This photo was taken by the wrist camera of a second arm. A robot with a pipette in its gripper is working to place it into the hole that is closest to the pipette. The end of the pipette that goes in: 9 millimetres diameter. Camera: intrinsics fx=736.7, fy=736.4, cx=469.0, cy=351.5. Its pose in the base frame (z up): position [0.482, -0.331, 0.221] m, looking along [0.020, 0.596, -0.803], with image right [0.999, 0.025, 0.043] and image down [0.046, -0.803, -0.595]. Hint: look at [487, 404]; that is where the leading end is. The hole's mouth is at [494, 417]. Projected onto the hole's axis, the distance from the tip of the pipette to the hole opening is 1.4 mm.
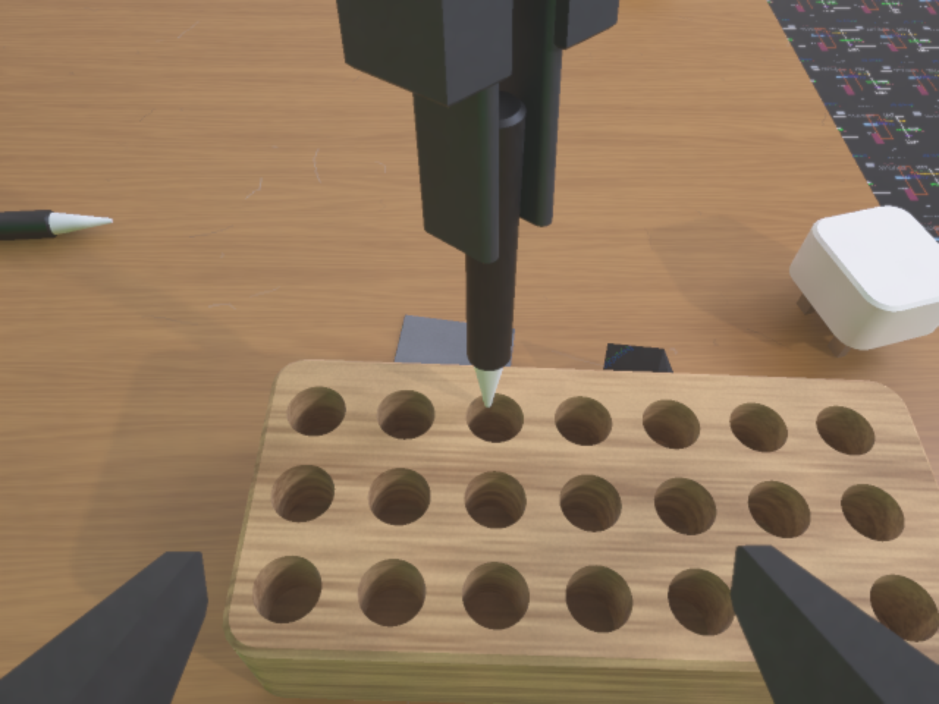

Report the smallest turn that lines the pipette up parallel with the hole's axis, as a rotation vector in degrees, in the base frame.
[2, 3, 0]

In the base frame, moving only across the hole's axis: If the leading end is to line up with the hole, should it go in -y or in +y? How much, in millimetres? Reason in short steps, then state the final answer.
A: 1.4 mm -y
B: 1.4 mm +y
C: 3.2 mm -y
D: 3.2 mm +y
Move right ≈ 2.4 mm, along [1.00, -0.10, 0.00]
Move away from the camera ≈ -3.0 mm, along [0.10, 1.00, 0.00]
y: 2.4 × -0.1 + -3.0 × 1.0 = -3.2 mm
So: C

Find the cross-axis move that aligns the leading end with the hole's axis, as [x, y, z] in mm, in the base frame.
[2.1, -3.3, 0.0]

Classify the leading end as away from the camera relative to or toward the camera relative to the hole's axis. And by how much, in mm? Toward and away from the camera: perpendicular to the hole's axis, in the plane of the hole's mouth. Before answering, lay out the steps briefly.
Leading end at [487, 404], hole at [494, 417]
Gap along the axis ≈ 1.4 mm
Pushed straight in, it lands at [487, 407]
Its miss has a component of 9.1 px away from the camera
Scale that way ≈ 3.0 px/mm
Offset = 9.1 / 3.0 = 3.0 mm
So: 3.0 mm away

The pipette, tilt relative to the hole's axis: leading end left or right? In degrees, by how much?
3° right

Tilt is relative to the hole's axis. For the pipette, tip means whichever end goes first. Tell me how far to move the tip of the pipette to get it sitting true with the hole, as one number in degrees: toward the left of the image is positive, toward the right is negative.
3°

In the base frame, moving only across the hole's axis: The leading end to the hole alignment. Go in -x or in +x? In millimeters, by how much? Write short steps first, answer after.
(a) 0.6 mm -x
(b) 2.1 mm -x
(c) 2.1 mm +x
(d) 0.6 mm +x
Move right ≈ 2.4 mm, along [1.00, -0.10, 0.00]
Move away from the camera ≈ -3.0 mm, along [0.10, 1.00, 0.00]
x: 2.4 × 1.0 + -3.0 × 0.1 = 2.1 mm
So: c

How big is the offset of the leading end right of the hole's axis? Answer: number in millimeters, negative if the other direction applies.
-2.4

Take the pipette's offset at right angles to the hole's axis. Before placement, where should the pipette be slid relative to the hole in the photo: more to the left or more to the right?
It should be slid more to the right.

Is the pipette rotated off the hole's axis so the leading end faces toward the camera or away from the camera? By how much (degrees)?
2° toward

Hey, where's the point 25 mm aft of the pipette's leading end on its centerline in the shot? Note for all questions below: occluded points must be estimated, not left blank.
[489, 349]

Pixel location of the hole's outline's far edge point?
[497, 393]

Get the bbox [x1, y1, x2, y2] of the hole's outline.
[466, 393, 523, 442]

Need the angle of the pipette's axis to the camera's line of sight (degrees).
34

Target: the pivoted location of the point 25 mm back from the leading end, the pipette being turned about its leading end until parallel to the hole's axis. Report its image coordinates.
[493, 352]
